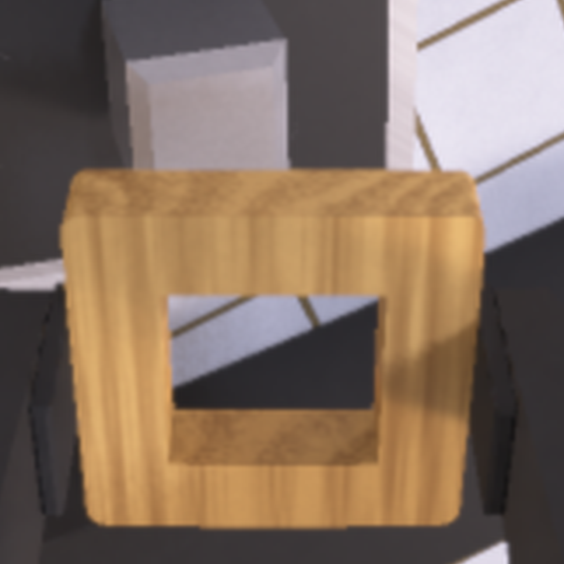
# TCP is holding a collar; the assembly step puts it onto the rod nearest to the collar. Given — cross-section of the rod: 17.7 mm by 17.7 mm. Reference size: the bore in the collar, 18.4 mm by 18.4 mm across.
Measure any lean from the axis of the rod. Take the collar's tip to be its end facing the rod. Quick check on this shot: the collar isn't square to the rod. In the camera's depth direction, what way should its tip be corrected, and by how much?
Toward the camera, 6°

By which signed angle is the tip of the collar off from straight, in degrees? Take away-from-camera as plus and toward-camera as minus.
+6°

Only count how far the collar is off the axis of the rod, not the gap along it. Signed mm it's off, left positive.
3 mm

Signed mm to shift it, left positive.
-3 mm

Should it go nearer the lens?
No

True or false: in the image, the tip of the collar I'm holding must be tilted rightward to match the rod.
False

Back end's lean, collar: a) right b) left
b

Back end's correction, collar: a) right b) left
a

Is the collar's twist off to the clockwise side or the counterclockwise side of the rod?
clockwise

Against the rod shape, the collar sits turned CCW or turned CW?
CW
